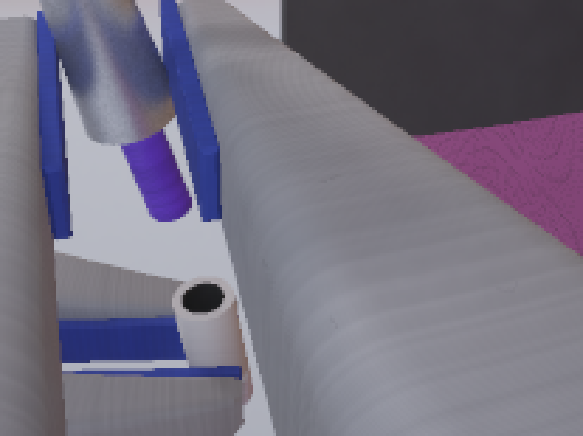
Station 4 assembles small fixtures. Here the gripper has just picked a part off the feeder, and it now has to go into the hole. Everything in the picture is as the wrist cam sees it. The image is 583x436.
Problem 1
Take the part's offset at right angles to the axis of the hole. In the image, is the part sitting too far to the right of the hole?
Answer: No
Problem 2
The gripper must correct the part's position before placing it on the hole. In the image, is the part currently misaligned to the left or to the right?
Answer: To the left
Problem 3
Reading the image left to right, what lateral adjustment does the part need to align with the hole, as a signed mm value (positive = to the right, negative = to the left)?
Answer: +1.3 mm
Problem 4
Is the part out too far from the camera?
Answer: No
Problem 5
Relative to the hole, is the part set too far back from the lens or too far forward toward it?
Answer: Too far forward toward the lens, 7.5 mm.
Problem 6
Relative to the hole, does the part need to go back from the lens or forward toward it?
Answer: Back from the lens, 7.5 mm.
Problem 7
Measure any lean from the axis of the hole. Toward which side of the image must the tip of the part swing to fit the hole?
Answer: Left
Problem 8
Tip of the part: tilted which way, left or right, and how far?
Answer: 7° to the right
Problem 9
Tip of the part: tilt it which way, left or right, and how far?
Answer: 7° to the left
